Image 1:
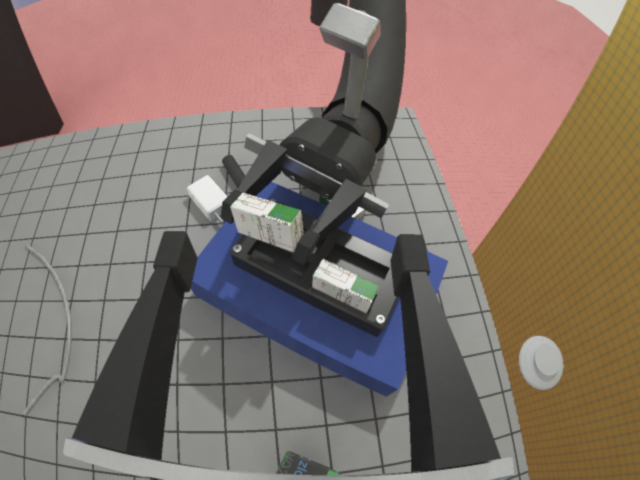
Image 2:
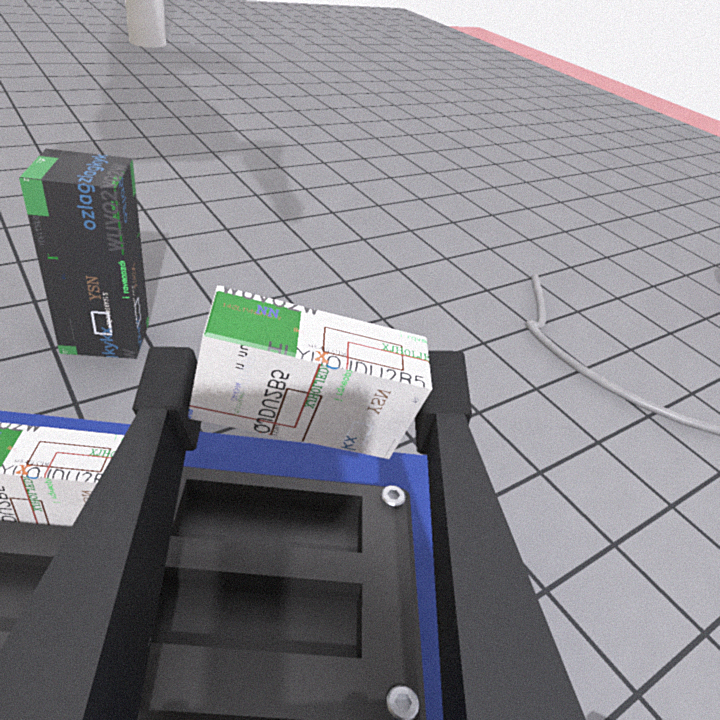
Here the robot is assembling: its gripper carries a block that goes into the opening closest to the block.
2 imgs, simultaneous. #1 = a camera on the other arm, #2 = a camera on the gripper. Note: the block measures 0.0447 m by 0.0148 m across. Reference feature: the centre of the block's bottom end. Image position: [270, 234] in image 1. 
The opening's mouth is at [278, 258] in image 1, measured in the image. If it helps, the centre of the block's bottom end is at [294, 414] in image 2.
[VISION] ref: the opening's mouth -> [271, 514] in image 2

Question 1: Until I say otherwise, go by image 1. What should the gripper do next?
Tilt the block's upper end 5° right and 10° towards the camera, pivoting on its leading end. Move the block 4.2 mm right. Then guide it straight in.
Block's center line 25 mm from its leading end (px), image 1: [264, 208]
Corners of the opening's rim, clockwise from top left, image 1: [258, 237], [311, 262], [300, 280], [246, 253]
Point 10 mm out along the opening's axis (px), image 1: [277, 251]
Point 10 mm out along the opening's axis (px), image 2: [273, 490]
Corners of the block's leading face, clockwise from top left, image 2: [203, 371], [384, 411], [385, 457], [190, 418]
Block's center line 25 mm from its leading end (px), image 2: [323, 337]
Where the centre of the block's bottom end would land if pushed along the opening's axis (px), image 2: [284, 506]
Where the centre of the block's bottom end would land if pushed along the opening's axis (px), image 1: [273, 259]
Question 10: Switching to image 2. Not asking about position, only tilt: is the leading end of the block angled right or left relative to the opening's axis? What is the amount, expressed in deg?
Left, 10°
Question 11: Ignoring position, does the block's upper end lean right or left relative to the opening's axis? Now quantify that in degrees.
Right, 10°
